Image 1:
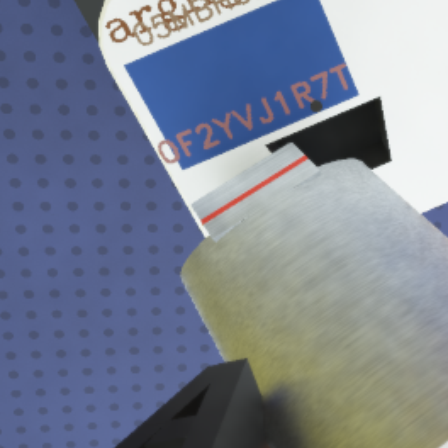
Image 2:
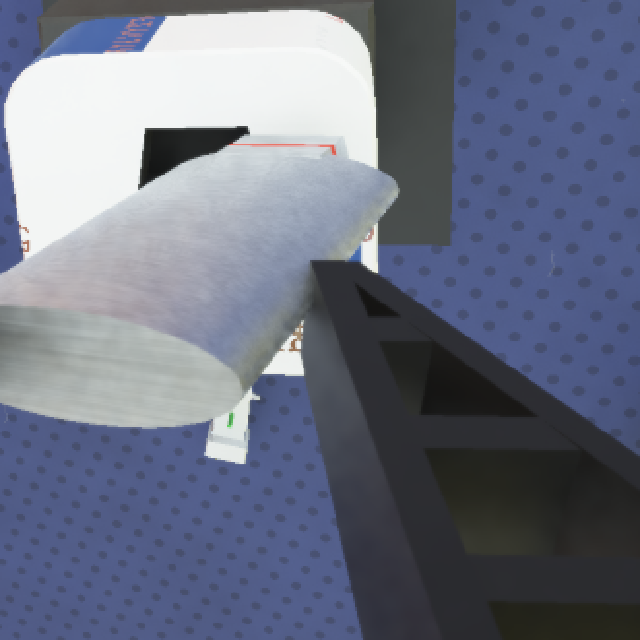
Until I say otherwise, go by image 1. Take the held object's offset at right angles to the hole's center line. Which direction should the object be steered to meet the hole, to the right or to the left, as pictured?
It should be steered to the right.
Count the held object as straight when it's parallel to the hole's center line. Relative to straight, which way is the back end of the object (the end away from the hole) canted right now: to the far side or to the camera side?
Far side
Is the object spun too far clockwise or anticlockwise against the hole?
anticlockwise
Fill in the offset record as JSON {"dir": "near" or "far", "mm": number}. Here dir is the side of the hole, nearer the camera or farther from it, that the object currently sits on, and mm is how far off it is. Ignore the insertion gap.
{"dir": "far", "mm": 3.7}
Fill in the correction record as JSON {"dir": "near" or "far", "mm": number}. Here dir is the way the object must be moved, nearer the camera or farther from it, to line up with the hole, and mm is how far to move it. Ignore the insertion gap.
{"dir": "near", "mm": 3.7}
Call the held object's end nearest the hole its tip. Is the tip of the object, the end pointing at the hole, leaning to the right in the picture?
No
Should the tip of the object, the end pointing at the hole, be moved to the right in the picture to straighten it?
Yes
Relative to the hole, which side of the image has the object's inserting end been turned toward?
Left
